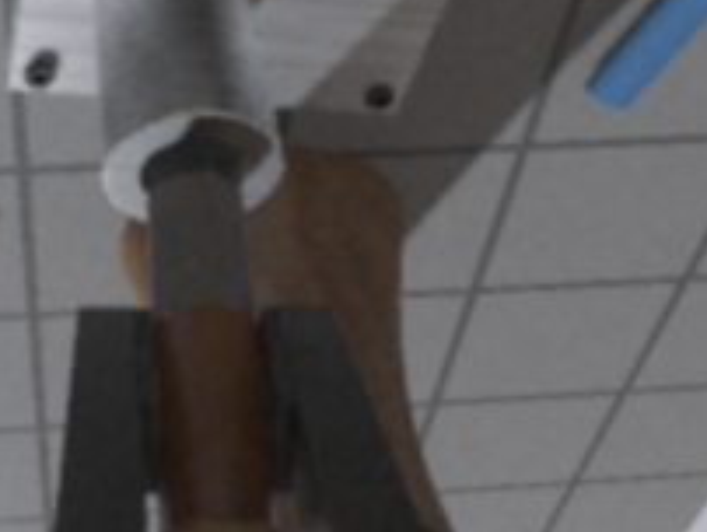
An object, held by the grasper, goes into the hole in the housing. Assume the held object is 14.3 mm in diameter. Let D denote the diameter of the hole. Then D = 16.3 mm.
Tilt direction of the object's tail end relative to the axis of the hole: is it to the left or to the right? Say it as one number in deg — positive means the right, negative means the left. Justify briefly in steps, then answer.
Tip at (194, 198)
30 mm back along its center line: (207, 387)
If it were straight, that would be at (219, 383)
The difference has a component of 12.1 px to the left
At about 7.74 px/mm, that's 12.1 / 7.74 = 1.6 mm
Its tail end leans asin(1.6 / 30) = 3° that way, so its tip points to the right
=> -3

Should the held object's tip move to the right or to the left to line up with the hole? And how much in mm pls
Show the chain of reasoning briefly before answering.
Tip at (194, 198), hole at (193, 173)
Gap along the axis ≈ 2.6 mm
Pushed straight in, it lands at (192, 184)
Its miss has a component of 2.6 px to the left
Scale that way ≈ 6.78 px/mm
Offset = 2.6 / 6.78 = 0.4 mm
=> right, 0.4 mm

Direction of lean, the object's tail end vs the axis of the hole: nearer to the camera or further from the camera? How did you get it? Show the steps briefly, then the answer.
Tip at (194, 198)
30 mm back along its center line: (207, 387)
If it were straight, that would be at (219, 383)
The difference has a component of 3.4 px further from the camera
At about 4.0 px/mm, that's 3.4 / 4.0 = 0.8 mm
Its tail end leans asin(0.8 / 30) = 2° that way, so its tip points nearer to the camera
=> further
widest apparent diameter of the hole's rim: 110 px
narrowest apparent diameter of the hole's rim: 70 px
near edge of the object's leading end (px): (190, 169)
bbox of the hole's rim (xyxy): [138, 137, 248, 208]
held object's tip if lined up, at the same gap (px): (195, 187)
